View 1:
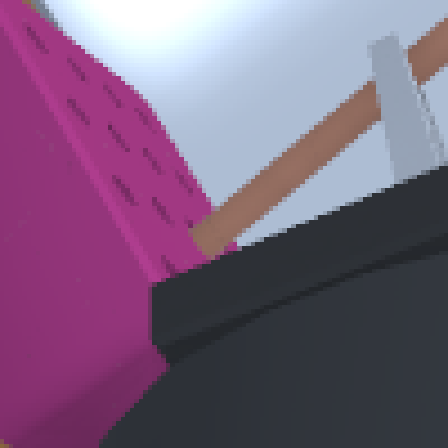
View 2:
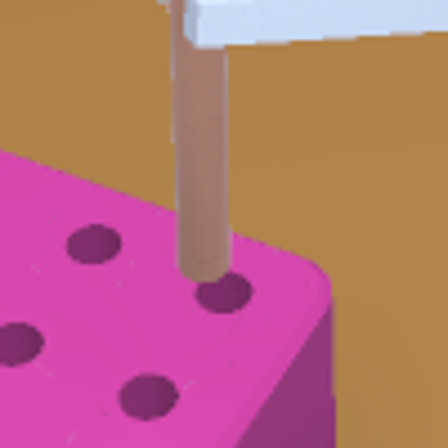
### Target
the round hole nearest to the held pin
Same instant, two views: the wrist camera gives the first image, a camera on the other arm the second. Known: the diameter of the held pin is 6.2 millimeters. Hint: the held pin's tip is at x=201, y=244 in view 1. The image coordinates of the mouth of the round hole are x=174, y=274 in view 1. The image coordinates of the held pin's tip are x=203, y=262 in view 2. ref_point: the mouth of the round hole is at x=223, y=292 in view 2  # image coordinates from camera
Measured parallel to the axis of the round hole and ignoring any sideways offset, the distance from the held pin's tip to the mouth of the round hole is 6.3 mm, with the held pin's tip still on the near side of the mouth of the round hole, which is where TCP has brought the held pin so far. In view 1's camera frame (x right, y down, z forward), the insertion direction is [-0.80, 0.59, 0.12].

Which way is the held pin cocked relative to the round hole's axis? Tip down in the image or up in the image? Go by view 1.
down
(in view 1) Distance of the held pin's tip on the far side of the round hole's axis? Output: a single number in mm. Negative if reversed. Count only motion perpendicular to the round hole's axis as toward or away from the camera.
1.9
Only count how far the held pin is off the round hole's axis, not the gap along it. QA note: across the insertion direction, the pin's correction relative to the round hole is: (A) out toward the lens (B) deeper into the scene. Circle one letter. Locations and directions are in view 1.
A
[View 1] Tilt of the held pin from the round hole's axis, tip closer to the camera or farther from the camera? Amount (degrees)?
2 deg farther
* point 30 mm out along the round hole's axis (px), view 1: x=318, y=171
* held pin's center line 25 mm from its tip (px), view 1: x=313, y=151
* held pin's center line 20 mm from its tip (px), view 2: x=201, y=146
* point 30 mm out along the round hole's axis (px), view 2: x=212, y=104
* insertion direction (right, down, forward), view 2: [0.04, 0.81, 0.59]
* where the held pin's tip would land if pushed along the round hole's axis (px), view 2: x=206, y=300
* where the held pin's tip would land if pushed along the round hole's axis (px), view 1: x=171, y=265
